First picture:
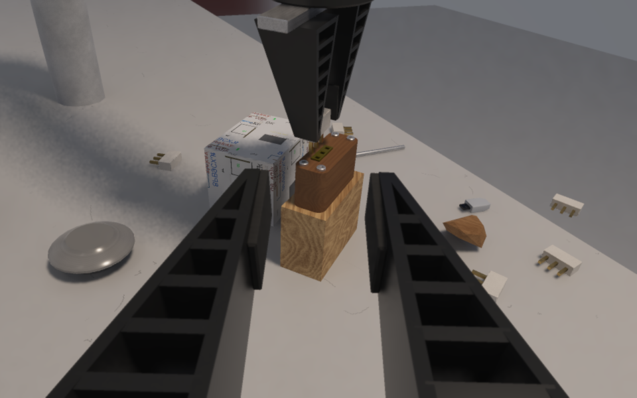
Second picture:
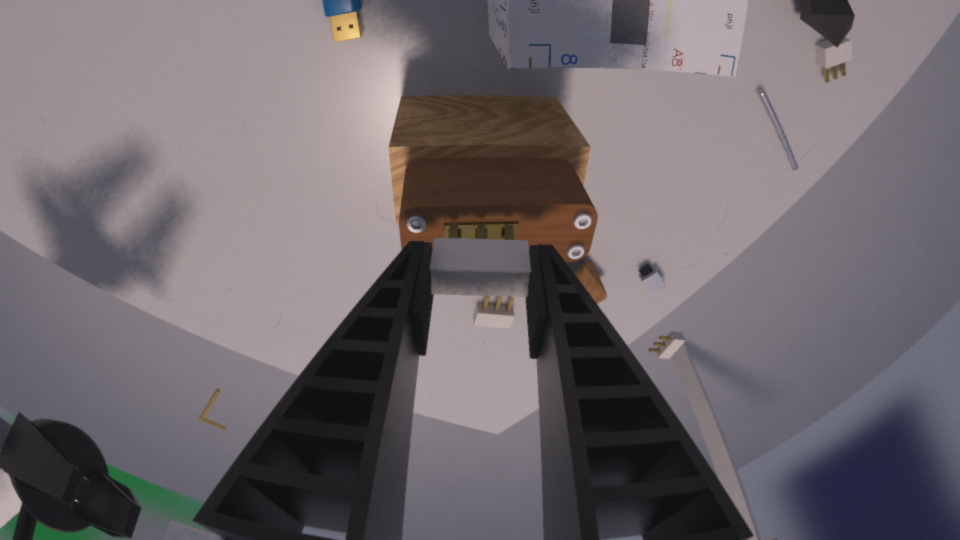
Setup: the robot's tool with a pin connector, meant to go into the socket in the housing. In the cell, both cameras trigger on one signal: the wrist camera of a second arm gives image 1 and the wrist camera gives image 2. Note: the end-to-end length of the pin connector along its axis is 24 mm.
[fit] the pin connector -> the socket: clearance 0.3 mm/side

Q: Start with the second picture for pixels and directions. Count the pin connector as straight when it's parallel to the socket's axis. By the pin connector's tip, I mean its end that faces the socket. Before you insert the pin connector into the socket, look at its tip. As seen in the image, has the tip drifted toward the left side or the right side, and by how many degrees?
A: The right side, 6 degrees
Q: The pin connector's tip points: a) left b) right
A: b
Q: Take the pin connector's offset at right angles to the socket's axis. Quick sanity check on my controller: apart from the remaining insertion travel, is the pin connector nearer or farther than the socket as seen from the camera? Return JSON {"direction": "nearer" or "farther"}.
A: {"direction": "nearer"}
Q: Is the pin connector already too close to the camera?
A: Yes
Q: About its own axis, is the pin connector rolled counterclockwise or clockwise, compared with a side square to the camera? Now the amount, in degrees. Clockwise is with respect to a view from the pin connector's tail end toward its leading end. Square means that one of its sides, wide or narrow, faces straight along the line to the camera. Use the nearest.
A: 0°
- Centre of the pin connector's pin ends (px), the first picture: [316, 147]
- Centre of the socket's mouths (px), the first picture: [322, 152]
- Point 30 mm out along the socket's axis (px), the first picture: [325, 111]
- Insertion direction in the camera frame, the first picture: [-0.06, 0.83, 0.55]
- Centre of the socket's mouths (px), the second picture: [481, 233]
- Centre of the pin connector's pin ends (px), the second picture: [481, 226]
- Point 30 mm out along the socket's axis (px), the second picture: [491, 305]
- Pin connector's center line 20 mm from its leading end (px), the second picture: [480, 273]
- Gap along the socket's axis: 3 mm
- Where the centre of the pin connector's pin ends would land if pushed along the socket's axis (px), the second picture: [480, 221]
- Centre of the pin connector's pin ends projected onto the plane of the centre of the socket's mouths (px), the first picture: [315, 150]
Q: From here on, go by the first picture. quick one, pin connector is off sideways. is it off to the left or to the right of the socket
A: to the left
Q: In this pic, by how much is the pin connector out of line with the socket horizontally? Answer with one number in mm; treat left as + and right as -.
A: +4 mm
